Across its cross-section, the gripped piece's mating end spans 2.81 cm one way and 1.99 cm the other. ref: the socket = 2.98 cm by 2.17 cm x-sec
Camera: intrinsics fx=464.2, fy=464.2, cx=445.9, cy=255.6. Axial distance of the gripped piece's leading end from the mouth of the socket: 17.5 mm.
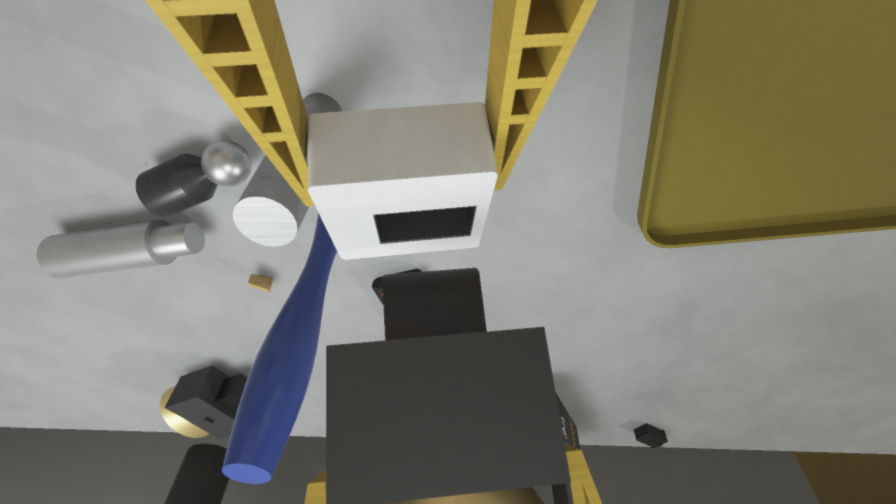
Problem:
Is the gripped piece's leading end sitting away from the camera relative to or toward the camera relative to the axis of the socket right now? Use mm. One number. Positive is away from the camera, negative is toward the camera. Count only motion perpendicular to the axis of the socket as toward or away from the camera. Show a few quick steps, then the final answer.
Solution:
Tip at [430, 281], socket at [425, 226]
Gap along the axis ≈ 17.5 mm
Pushed straight in, it lands at [424, 229]
Its miss has a component of 3.4 px away from the camera
Scale that way ≈ 1.3 px/mm
Offset = 3.4 / 1.3 = 2.6 mm
Answer: 2.6
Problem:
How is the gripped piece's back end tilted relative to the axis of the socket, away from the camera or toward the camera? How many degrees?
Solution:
0°
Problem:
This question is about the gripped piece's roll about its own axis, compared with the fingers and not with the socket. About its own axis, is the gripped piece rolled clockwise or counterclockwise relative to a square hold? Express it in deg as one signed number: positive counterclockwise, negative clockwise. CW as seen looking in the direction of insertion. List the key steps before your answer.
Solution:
Across its tip, its midline runs from [387, 284] to [473, 277]
Square in the fingers, that would run from [387, 284] to [473, 277]
So it's rolled about 0°
Answer: 0
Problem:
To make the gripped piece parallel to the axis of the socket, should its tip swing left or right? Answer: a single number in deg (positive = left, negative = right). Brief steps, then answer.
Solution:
Tip at [430, 281]
50 mm back along its center line: [445, 456]
If it were straight, that would be at [449, 455]
The difference has a component of 3.7 px left
At about 3.7 px/mm, that's 3.7 / 3.7 = 1.0 mm
Its back end leans asin(1.0 / 50) = 1° that way, so its tip points right
Answer: 1
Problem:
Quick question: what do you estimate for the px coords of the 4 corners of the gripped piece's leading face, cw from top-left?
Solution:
[384, 274], [476, 267], [470, 286], [389, 293]
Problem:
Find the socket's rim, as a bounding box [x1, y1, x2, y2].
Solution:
[374, 206, 475, 243]
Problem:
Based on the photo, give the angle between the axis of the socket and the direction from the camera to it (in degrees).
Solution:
65°
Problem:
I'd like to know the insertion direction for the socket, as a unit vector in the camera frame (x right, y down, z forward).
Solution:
[-0.11, -0.93, 0.36]
